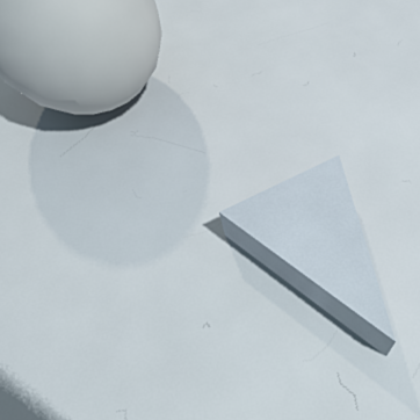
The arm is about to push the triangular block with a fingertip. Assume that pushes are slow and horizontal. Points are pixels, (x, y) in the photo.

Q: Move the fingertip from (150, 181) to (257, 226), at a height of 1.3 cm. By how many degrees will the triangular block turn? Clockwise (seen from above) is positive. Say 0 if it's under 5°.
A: -10
